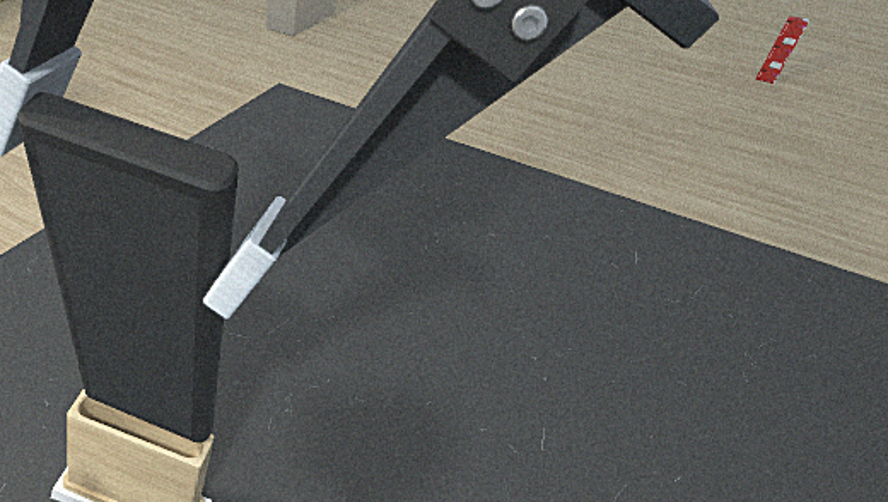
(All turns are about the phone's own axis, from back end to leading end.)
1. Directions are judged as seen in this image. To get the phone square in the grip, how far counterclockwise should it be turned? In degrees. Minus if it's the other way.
-6
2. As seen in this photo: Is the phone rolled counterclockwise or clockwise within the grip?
Counterclockwise
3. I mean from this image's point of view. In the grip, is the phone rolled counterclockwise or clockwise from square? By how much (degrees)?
Counterclockwise, 6°
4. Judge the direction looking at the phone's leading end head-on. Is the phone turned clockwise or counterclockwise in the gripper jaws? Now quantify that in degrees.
Clockwise, 6°
